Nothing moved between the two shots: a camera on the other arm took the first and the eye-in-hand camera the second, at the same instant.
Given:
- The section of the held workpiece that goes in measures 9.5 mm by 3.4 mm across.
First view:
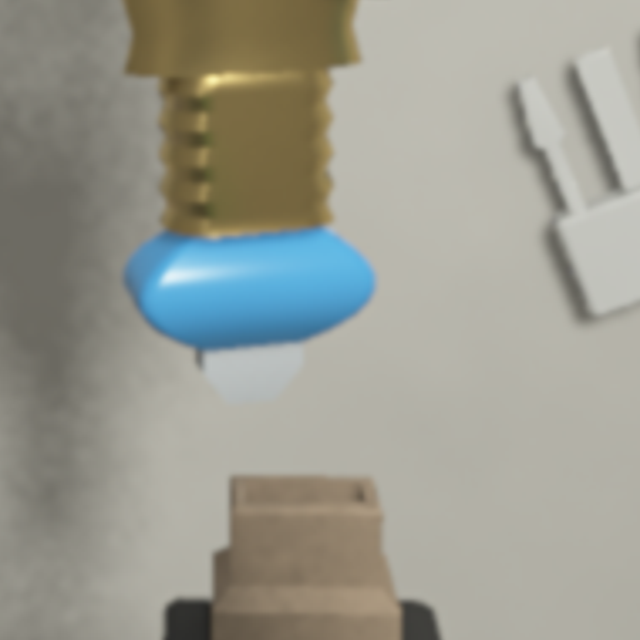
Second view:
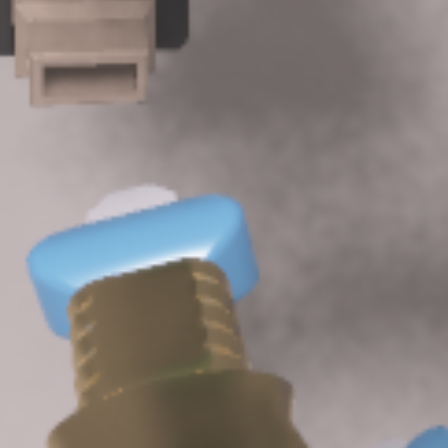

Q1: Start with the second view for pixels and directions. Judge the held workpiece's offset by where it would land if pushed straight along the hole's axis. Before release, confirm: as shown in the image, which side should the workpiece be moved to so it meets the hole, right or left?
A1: Left
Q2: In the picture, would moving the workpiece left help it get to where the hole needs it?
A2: Yes
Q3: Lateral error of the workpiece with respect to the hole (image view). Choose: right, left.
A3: Right
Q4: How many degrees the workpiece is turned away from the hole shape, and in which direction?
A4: 14.2° counterclockwise
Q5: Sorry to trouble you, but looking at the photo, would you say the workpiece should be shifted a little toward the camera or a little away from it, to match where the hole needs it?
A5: toward
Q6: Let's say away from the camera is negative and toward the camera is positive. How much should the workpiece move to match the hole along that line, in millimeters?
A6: +13.1 mm
